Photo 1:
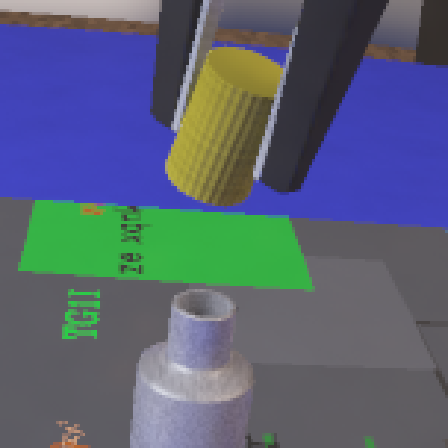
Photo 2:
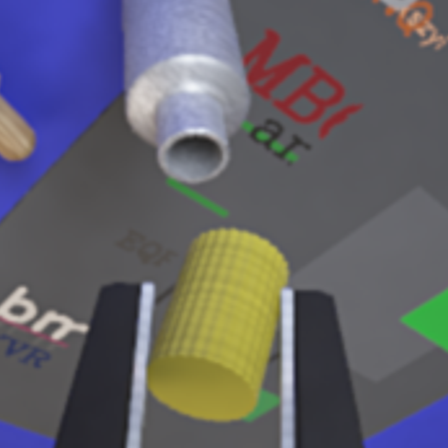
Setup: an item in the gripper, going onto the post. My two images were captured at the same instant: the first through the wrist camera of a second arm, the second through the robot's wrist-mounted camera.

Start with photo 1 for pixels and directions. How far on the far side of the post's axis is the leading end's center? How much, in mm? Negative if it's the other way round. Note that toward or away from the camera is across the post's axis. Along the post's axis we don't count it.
5.7
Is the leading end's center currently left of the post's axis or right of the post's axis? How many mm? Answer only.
Left, 2.4 mm
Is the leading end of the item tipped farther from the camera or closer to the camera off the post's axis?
Farther
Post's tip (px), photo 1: (204, 304)
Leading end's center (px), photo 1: (207, 178)
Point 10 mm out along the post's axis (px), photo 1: (209, 261)
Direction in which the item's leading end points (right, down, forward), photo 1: [-0.28, 0.77, 0.57]
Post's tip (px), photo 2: (194, 157)
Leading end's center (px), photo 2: (237, 266)
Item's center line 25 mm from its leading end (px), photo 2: (201, 385)
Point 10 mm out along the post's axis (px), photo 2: (198, 193)
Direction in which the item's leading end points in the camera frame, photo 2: [0.27, -0.78, 0.56]
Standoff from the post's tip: 25.7 mm
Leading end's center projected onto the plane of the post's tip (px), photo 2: (222, 166)
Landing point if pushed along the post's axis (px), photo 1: (194, 290)
